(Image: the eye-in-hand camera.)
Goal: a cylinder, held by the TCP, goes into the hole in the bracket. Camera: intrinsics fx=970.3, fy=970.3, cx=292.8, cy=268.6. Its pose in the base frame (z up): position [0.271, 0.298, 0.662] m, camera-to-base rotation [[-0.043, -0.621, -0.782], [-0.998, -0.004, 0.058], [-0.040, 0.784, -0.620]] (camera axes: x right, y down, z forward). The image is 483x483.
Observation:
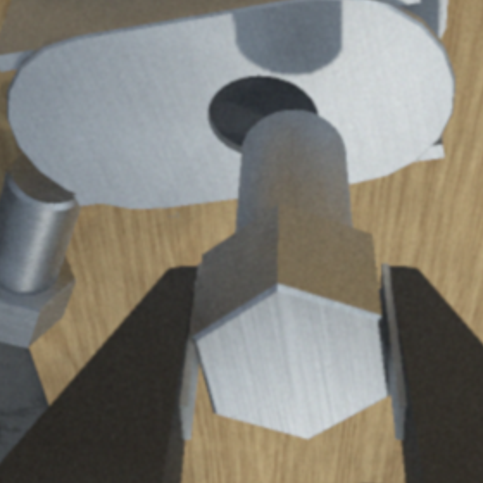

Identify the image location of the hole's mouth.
[263, 118]

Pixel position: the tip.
[293, 153]

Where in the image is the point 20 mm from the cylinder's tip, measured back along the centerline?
[293, 232]

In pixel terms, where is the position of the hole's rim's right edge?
[318, 122]

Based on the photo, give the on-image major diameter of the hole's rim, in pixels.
111 px

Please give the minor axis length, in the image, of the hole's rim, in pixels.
82 px

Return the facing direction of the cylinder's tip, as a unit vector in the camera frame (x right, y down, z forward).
[0.00, -0.61, 0.79]

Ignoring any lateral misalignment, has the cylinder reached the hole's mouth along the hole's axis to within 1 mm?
no

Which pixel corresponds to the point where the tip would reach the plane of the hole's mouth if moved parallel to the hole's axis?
[296, 99]

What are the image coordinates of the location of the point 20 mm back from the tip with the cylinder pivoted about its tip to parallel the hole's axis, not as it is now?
[288, 258]

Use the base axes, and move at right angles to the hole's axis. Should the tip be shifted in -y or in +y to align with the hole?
+y

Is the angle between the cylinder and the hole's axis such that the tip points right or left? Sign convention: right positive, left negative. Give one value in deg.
-1

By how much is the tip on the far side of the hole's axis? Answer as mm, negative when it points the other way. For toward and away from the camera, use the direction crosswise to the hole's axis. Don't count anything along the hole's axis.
-5

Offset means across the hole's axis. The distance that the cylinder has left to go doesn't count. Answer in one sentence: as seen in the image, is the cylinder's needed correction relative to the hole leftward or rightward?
Its needed correction is leftward.

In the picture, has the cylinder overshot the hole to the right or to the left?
It has overshot to the right.

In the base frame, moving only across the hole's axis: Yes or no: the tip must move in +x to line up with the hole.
no

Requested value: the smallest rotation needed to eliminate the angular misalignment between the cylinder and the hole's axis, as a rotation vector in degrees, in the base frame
[-3, -14, 0]

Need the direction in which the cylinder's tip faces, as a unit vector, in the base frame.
[-0.24, 0.05, -0.97]

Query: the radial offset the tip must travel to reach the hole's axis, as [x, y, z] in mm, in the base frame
[-3.9, 5.5, 0.0]

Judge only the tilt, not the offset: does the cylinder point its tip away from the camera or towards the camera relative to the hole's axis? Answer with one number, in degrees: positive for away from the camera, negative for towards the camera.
14

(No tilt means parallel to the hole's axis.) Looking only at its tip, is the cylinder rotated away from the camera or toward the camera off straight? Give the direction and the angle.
Away from the camera, 14°

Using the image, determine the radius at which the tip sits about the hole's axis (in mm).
7 mm
